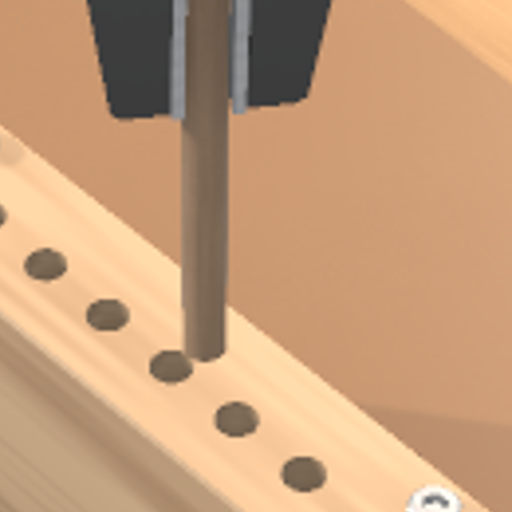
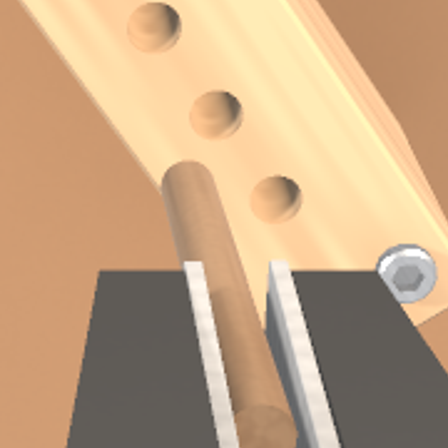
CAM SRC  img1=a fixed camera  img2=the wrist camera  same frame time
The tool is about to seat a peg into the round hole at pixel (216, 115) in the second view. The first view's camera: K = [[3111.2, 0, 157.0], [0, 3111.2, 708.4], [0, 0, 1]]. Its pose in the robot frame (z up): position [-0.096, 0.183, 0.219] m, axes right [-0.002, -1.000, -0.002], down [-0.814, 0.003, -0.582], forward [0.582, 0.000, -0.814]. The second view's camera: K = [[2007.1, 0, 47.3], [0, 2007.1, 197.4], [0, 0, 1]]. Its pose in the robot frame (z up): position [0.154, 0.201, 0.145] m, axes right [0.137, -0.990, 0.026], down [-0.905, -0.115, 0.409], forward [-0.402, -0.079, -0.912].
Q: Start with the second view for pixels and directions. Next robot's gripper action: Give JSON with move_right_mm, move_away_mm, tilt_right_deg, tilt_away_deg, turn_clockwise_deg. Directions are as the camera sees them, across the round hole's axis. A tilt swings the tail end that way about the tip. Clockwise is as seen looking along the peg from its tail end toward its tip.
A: {"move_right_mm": 3.5, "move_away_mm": -0.1, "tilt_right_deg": -1, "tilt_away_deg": 5, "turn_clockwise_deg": 0}

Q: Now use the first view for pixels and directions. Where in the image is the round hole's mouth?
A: [236, 419]

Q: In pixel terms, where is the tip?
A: [204, 346]

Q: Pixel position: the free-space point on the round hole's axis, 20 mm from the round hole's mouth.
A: [241, 272]

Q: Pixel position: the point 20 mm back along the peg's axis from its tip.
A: [204, 175]

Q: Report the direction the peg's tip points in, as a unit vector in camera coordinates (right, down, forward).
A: [0.01, 0.65, 0.76]

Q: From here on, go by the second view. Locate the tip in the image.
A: [187, 186]

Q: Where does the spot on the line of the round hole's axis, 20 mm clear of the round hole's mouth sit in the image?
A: [245, 220]

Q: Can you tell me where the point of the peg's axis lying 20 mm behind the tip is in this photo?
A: [216, 284]

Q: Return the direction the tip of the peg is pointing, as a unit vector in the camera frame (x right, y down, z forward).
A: [-0.03, -0.33, 0.94]

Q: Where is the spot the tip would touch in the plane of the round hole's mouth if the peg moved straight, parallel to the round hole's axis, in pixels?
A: [174, 127]

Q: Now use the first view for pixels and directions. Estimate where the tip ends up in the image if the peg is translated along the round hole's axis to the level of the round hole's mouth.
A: [203, 431]

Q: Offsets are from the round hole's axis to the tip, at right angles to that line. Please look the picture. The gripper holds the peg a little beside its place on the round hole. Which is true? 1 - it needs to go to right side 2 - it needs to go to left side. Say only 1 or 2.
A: 1

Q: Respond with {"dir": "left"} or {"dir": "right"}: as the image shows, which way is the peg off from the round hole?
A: {"dir": "left"}
